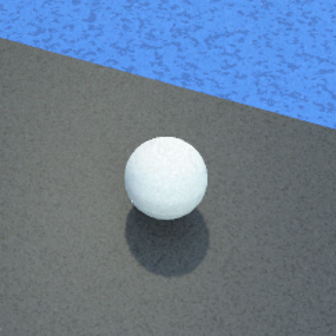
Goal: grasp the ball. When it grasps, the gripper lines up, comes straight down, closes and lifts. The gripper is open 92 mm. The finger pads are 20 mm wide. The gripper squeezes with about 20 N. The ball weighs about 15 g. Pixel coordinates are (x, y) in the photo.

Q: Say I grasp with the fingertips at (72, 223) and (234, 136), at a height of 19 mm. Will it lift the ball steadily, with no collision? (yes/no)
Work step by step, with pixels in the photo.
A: Way in: clear.
The fingers overlap it by 17 mm from their tips.
Width at the pads: 36 mm
Once gripped, the pads press on it about 10° from head-on.
Weight: about 15 g
Center of mass: (165, 178), 1 mm horizontally from the middle of where it's gripped
The pads can hold that.
Answer: yes
